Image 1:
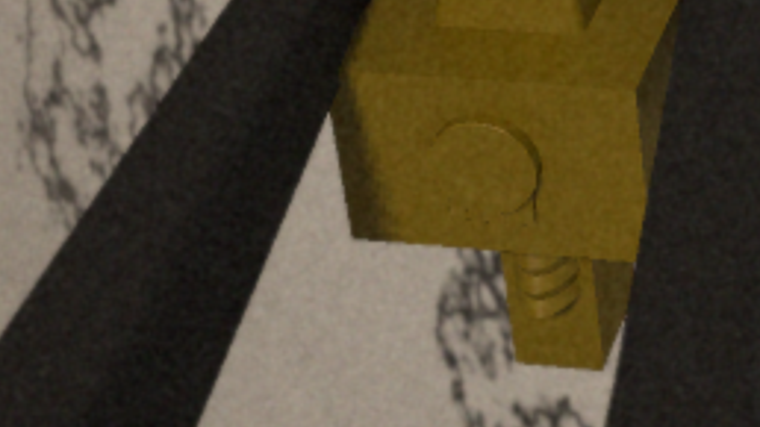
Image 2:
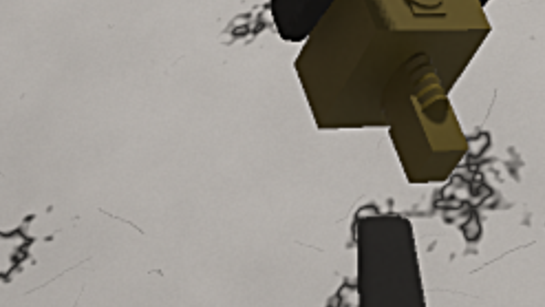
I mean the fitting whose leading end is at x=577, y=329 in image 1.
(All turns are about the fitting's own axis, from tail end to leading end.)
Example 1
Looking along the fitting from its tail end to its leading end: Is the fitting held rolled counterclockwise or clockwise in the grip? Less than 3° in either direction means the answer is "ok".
Clockwise
